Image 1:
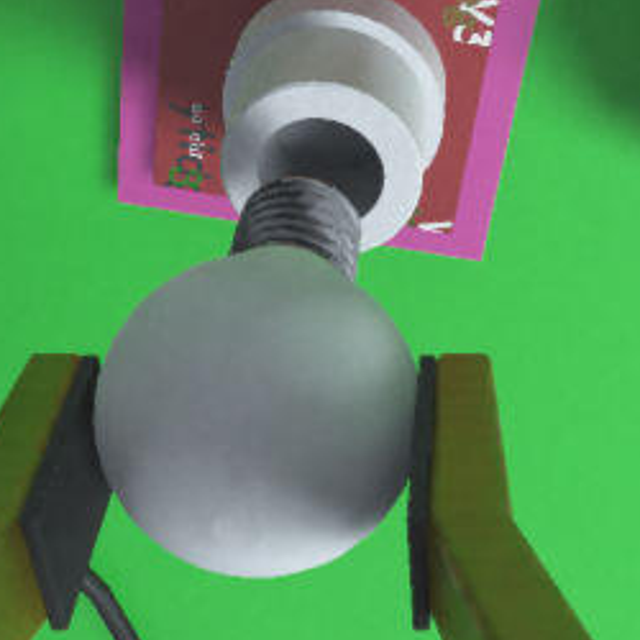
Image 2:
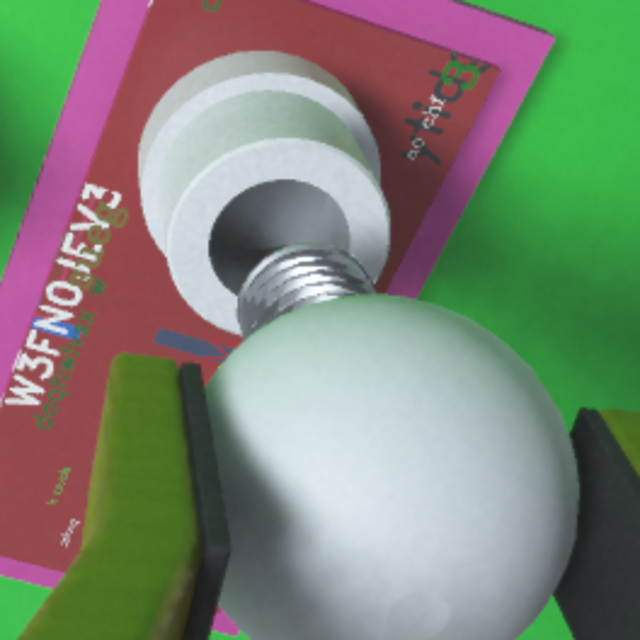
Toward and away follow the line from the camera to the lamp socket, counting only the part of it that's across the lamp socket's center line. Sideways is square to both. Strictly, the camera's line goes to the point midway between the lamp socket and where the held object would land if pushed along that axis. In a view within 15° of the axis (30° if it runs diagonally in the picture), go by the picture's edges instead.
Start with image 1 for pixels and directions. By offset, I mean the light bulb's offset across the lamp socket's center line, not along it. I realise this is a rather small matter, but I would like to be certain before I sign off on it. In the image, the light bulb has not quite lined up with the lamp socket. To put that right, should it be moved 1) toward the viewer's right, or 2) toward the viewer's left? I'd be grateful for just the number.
1
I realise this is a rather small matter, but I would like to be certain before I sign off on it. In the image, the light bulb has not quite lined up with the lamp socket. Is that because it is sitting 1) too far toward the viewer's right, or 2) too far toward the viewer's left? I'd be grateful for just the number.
2
